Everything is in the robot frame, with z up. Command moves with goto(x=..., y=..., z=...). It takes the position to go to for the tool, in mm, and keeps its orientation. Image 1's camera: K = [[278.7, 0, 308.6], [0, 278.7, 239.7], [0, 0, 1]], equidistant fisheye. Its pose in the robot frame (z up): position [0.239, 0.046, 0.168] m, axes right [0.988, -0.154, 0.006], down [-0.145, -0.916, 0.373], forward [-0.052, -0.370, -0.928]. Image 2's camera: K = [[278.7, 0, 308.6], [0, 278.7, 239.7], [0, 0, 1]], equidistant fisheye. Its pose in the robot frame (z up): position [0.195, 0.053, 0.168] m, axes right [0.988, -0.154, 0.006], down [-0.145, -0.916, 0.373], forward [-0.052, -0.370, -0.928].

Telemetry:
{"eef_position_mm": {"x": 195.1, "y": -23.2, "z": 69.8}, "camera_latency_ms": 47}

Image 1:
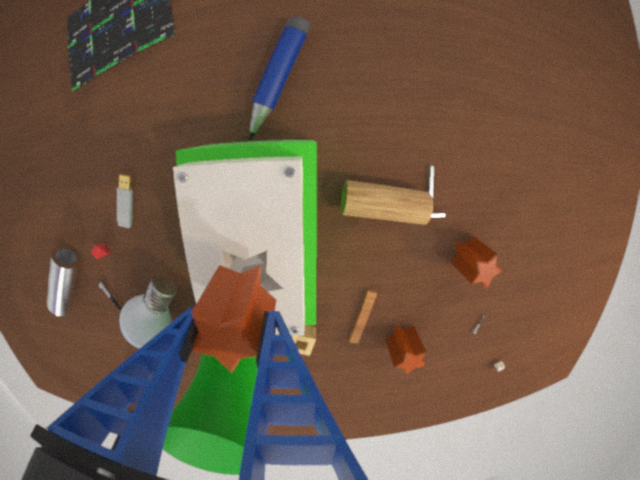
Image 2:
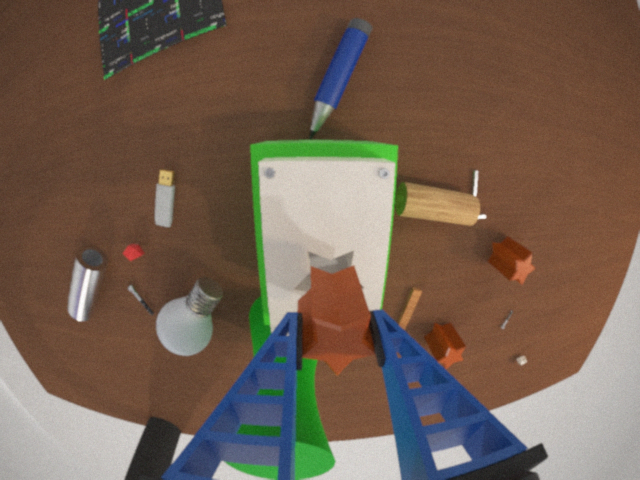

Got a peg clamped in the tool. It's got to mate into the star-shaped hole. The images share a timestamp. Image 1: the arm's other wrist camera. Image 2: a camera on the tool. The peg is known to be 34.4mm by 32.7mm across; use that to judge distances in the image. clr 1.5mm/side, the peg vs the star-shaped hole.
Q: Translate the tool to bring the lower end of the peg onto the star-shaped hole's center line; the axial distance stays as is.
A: goto(x=195.1, y=-23.1, z=69.8)
